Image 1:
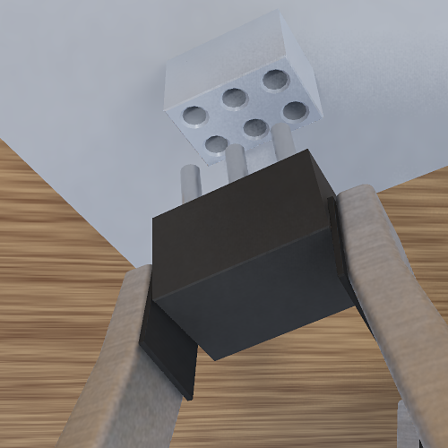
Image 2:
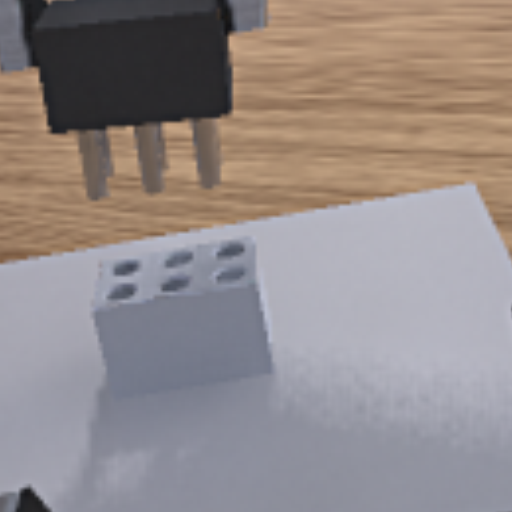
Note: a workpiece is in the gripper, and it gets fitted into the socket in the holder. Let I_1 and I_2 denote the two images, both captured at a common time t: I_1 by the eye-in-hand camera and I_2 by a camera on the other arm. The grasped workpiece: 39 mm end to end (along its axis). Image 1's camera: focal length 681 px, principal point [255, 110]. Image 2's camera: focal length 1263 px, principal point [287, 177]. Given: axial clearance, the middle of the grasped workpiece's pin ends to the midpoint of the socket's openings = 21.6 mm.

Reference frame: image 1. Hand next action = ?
Tilt the workpiece's tail end 3 degrees left, pivoting on its leading end. Move the workpiece 0.7 mm right and 1.5 mm to the far side. Then slide it straight in.
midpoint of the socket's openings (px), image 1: [244, 114]
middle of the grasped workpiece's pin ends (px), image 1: [246, 167]
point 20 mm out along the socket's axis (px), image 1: [249, 167]
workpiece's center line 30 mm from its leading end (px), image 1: [261, 264]
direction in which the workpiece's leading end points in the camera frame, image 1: [-0.12, -0.60, 0.79]
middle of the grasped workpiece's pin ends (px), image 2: [156, 179]
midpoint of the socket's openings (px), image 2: [175, 270]
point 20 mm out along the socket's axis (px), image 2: [157, 188]
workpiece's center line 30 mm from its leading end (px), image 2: [136, 46]
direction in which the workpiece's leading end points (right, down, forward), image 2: [0.10, 0.92, 0.37]
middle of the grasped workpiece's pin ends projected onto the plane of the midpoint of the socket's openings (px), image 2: [175, 267]
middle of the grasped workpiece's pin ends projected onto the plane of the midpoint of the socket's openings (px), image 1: [241, 110]
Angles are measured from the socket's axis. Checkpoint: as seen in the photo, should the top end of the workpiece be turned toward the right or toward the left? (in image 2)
left
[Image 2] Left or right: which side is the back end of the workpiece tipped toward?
Right
